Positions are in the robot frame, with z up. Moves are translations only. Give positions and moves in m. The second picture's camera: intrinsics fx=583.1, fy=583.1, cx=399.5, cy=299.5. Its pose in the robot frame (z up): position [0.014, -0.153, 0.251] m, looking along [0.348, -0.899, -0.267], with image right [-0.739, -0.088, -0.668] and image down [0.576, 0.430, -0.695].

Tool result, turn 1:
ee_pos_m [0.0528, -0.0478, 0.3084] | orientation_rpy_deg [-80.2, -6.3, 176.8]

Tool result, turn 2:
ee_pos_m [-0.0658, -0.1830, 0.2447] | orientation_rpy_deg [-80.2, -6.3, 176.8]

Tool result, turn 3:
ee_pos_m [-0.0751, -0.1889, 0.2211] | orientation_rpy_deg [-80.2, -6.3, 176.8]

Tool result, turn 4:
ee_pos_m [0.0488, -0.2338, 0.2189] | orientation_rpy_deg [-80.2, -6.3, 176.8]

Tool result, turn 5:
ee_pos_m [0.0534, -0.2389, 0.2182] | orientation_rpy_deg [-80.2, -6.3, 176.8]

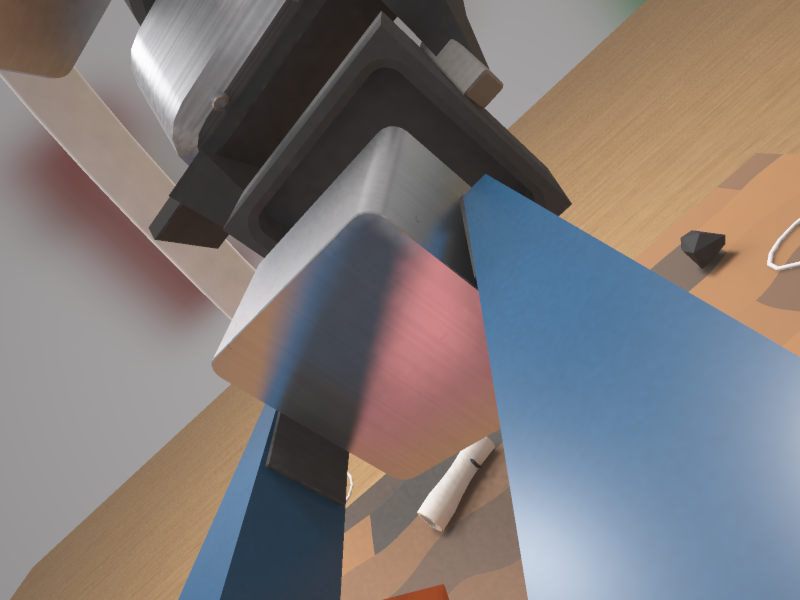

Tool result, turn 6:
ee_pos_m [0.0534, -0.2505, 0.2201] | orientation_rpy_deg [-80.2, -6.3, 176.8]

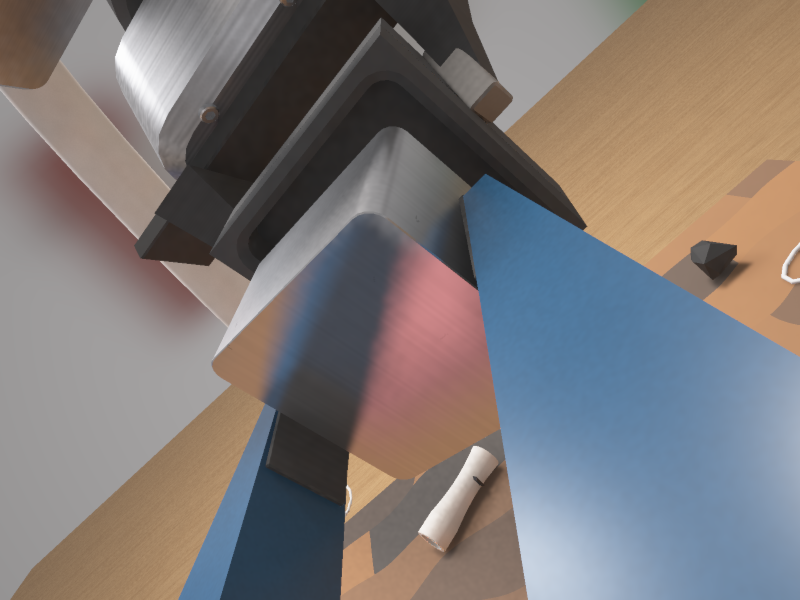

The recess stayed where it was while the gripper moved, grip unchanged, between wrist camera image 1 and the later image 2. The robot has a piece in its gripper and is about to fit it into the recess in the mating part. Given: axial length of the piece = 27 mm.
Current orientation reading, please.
[-80.2, -6.3, 176.8]
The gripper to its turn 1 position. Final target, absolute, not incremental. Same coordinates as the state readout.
[0.0528, -0.0478, 0.3084]
